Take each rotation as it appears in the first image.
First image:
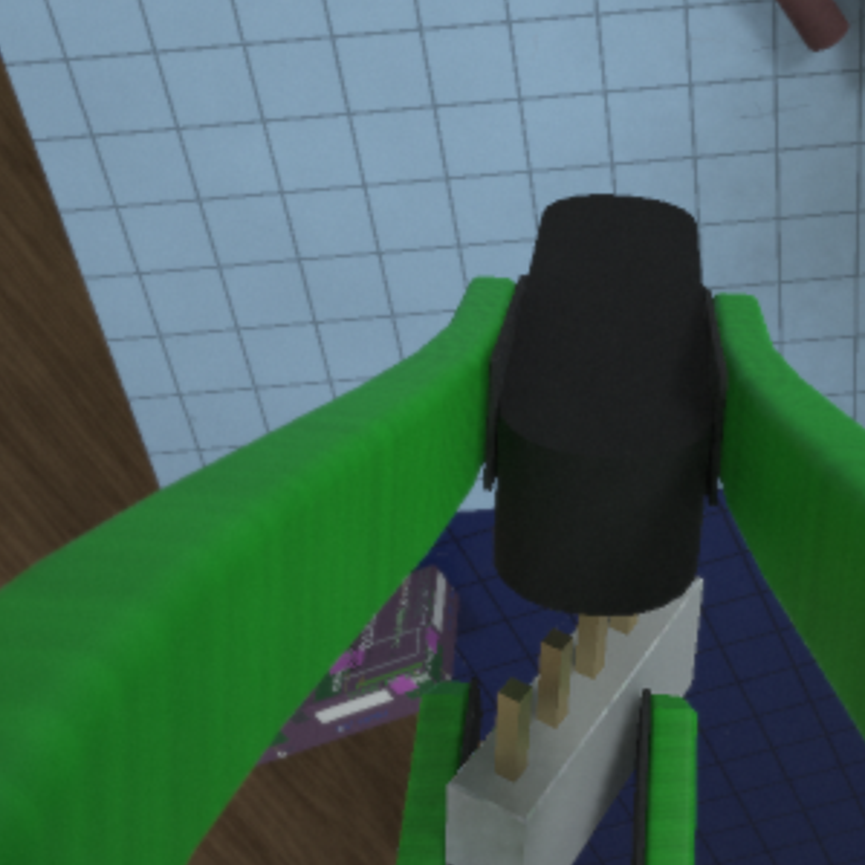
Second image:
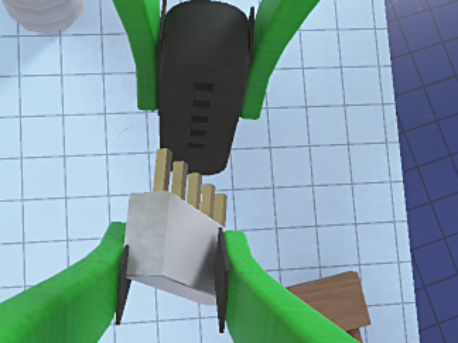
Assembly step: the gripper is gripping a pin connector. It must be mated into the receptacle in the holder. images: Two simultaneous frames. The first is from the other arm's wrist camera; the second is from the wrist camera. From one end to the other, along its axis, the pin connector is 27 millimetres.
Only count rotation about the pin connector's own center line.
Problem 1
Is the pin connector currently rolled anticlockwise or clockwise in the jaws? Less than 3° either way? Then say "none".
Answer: clockwise
